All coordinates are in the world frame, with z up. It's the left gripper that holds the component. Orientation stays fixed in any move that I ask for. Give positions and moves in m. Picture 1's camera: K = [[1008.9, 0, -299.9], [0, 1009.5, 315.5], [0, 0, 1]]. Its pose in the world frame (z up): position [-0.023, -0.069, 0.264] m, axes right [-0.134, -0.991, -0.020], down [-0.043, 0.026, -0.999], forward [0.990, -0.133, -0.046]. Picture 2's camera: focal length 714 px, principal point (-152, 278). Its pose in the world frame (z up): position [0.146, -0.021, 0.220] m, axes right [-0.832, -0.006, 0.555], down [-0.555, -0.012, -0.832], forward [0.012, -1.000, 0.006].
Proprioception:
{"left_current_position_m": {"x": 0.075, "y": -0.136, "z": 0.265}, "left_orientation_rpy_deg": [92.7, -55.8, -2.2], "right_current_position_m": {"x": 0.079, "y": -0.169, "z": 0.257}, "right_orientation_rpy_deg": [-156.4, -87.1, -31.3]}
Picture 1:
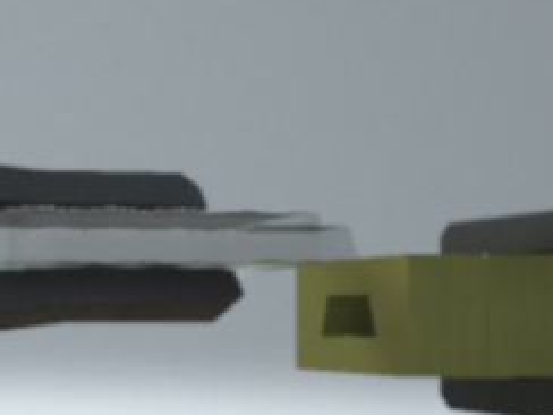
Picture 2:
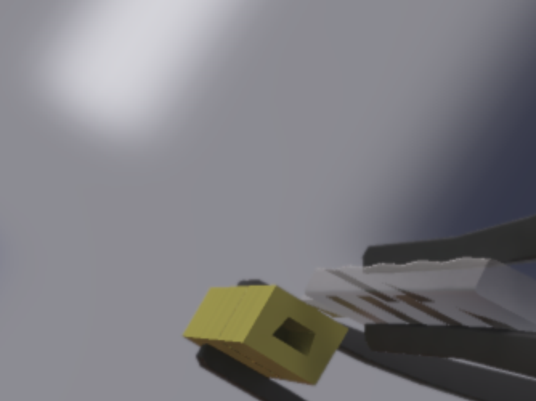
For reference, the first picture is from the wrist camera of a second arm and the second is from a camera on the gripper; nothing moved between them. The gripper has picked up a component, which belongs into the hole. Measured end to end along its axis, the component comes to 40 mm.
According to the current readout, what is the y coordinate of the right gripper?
-0.169 m
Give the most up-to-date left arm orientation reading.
[92.7, -55.8, -2.2]
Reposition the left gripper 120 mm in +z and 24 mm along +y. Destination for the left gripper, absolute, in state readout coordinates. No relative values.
{"x": 0.075, "y": -0.112, "z": 0.385}
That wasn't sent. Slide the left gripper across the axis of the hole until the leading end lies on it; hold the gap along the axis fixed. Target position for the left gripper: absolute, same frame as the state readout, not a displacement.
{"x": 0.074, "y": -0.136, "z": 0.258}
